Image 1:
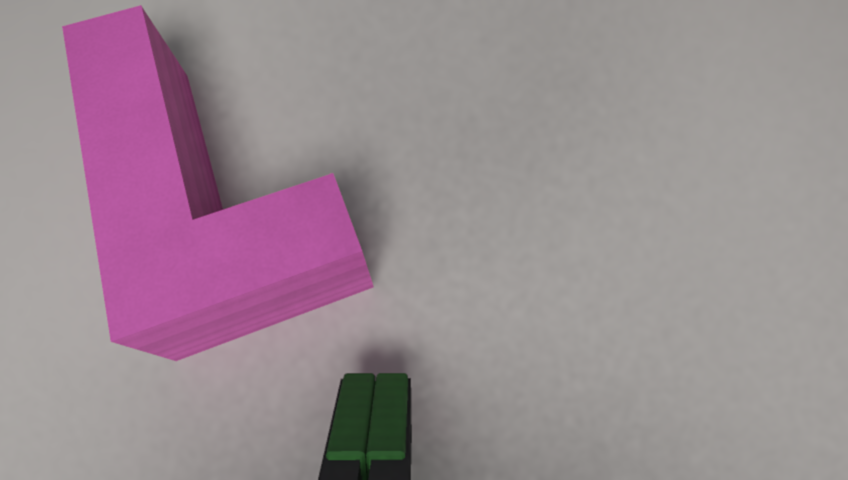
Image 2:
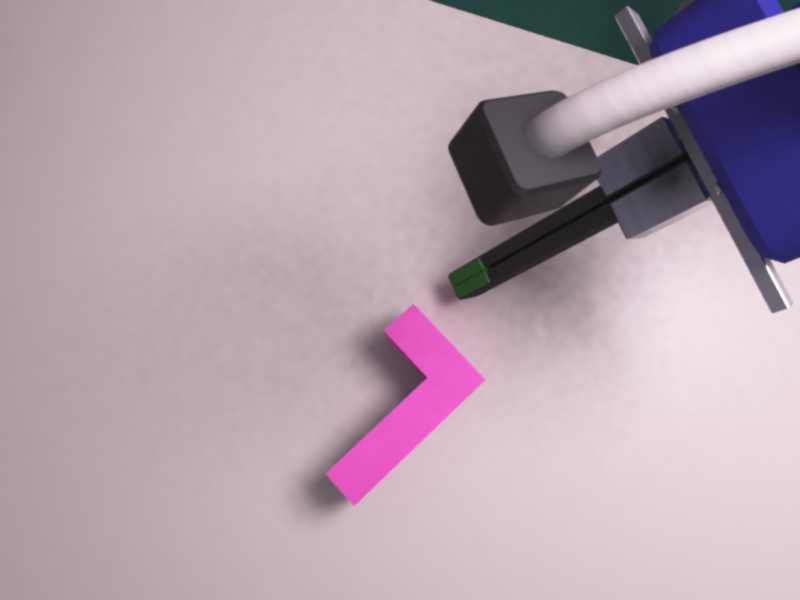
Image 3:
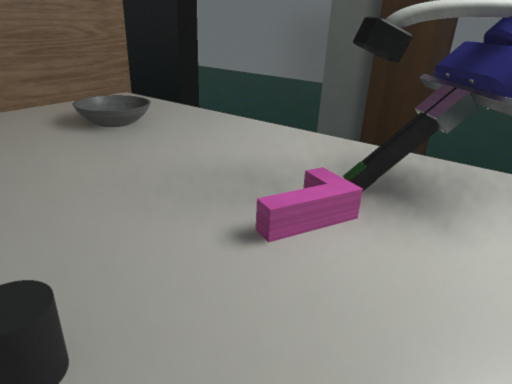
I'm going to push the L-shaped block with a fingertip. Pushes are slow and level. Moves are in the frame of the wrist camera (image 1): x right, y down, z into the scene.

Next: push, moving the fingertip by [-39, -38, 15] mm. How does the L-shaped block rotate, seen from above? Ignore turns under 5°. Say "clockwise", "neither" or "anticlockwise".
neither
